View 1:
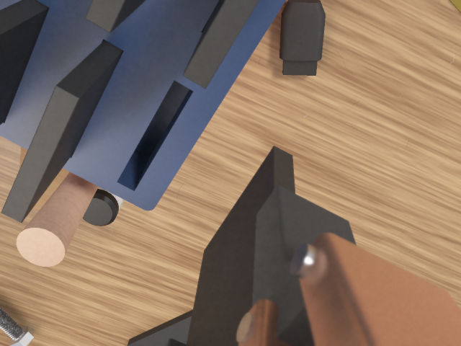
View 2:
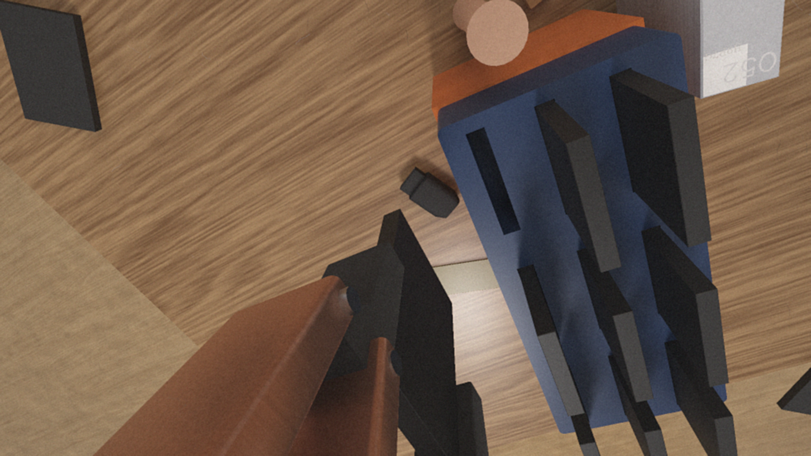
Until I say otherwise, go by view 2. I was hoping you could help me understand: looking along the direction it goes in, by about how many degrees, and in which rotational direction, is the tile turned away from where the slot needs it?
2° counterclockwise
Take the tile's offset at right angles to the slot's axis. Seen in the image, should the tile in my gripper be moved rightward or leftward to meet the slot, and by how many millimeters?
Rightward, 30 mm
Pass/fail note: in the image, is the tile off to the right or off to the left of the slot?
Off to the left
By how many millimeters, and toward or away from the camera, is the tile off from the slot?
17 mm away from the camera.
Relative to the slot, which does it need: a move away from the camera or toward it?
toward
